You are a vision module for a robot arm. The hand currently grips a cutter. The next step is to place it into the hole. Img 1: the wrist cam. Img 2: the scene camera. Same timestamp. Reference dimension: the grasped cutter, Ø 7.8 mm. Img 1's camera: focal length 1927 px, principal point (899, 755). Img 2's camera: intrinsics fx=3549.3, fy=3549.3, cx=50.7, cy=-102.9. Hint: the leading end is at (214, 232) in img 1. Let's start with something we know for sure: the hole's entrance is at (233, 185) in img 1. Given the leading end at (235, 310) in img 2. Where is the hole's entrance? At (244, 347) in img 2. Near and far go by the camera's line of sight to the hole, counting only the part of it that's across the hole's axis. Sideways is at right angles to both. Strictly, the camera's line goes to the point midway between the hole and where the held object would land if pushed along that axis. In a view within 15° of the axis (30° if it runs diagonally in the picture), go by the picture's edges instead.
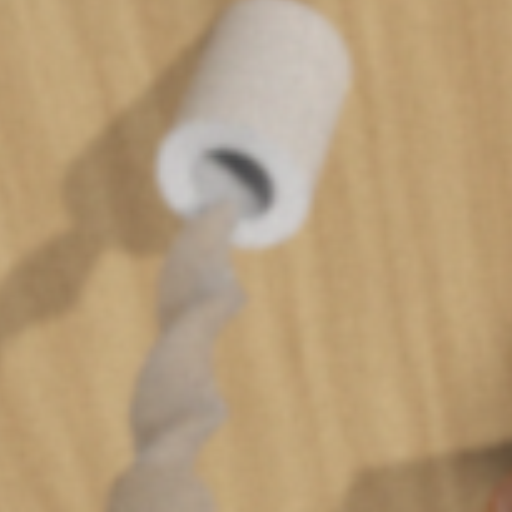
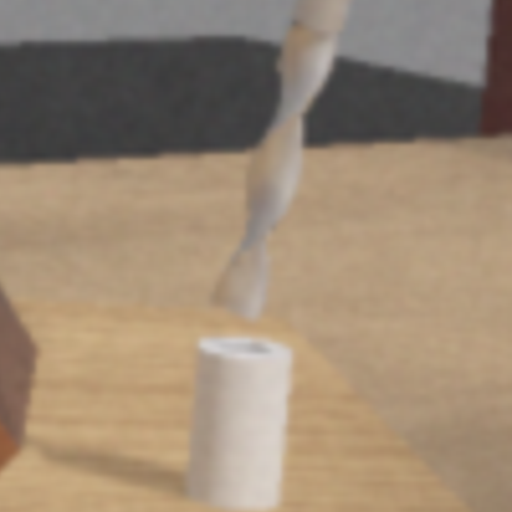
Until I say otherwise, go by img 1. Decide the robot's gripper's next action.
Tilt the cutter's back end 4° left and 12° farther from the camera, pivoting on its leading end. Shift the cutter 2.0 mm closer to the camera. Then push it straight in.
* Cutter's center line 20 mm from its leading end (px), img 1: (193, 338)
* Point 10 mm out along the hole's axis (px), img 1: (209, 247)
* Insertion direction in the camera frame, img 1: [0.00, -0.77, 0.64]
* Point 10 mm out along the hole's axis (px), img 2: (250, 281)
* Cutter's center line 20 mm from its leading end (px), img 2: (270, 185)
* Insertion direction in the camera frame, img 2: [-0.08, 0.99, 0.08]
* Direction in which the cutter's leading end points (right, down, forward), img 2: [-0.25, 0.94, 0.22]
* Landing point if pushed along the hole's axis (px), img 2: (232, 345)
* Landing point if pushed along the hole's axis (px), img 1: (226, 199)
